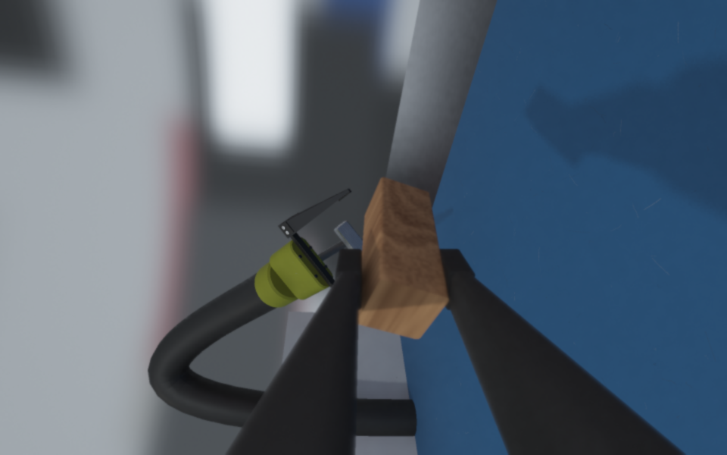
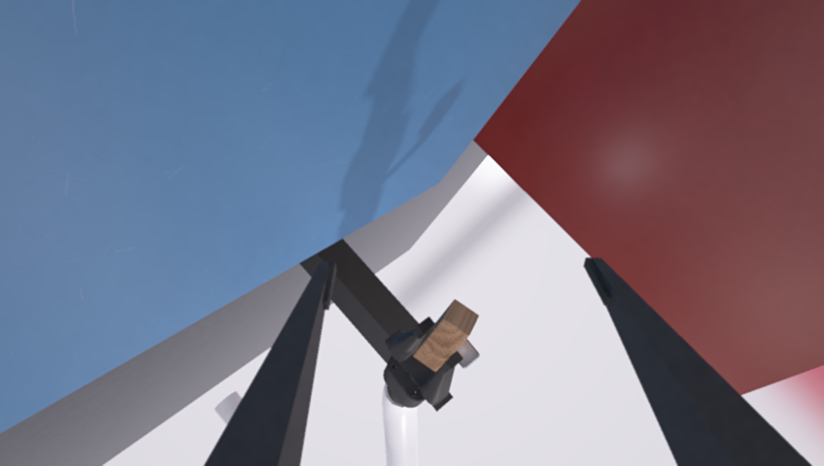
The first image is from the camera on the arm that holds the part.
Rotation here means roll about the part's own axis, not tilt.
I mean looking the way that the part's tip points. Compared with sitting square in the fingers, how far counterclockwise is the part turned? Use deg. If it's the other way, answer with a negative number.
-19
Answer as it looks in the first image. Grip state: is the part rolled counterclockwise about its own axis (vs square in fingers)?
no
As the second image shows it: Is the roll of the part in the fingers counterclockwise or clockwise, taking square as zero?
counterclockwise
